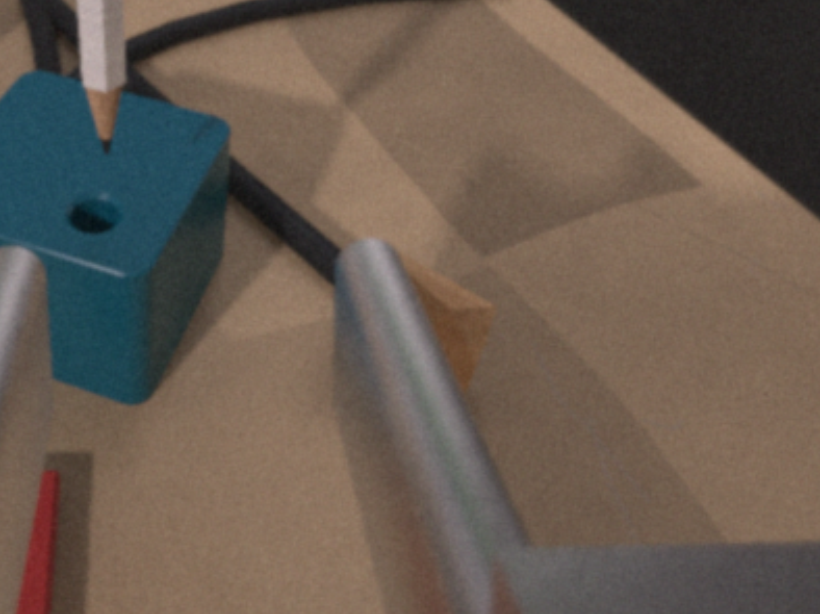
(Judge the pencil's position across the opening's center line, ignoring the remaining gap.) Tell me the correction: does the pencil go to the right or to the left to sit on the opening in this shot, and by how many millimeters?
To the left, 2.3 millimeters
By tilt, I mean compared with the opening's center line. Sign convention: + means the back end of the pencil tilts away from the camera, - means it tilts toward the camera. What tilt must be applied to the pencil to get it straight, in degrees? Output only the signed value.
+2
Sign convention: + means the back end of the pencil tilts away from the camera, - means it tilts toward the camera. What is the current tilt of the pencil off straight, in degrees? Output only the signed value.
-2
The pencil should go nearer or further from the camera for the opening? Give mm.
Further, 1.3 mm.
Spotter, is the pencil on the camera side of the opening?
Yes
